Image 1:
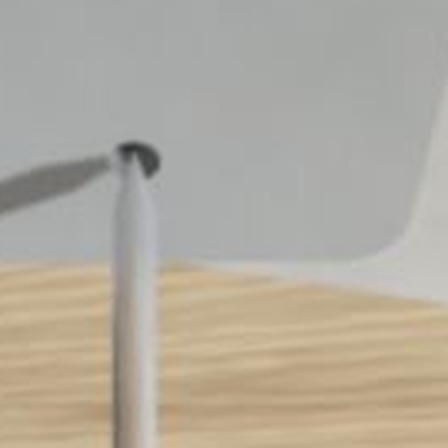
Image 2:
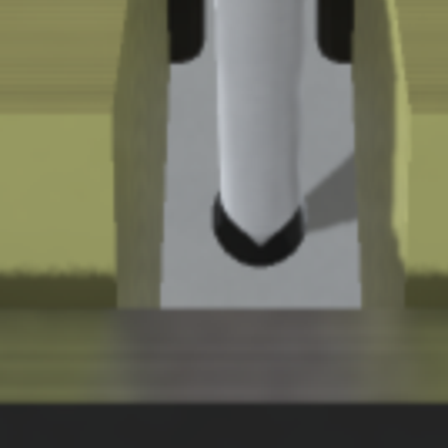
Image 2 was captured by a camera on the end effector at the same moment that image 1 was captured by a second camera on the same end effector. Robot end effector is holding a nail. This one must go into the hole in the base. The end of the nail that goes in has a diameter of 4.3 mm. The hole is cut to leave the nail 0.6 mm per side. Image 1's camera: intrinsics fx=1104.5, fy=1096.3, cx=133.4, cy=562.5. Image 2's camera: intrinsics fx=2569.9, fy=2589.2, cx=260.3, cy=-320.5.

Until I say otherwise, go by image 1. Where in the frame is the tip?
(133, 154)

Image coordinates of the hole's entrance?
(134, 161)

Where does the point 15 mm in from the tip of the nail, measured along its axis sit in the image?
(133, 297)

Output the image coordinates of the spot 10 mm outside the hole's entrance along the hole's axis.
(131, 239)

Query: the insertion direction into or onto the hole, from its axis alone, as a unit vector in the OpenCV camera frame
[0.03, -0.91, 0.41]

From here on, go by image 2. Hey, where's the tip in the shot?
(260, 239)

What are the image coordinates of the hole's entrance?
(259, 217)

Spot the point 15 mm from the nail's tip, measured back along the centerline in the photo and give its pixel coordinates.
(260, 124)

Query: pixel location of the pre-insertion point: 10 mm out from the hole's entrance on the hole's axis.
(265, 197)

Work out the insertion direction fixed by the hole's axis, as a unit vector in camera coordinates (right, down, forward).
[-0.03, 0.30, 0.95]

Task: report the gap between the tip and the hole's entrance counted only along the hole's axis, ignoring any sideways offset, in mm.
0.2

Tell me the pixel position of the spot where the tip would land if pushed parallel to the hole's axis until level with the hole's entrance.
(260, 239)

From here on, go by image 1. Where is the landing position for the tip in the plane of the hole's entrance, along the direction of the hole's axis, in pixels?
(133, 153)

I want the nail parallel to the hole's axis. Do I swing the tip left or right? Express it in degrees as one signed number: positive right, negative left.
2

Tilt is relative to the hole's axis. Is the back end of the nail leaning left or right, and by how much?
Right, 2°

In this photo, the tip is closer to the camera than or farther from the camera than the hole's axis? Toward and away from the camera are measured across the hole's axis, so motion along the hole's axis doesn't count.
Closer

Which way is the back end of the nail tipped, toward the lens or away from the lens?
Away from the lens

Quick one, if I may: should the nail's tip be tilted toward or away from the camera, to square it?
Away
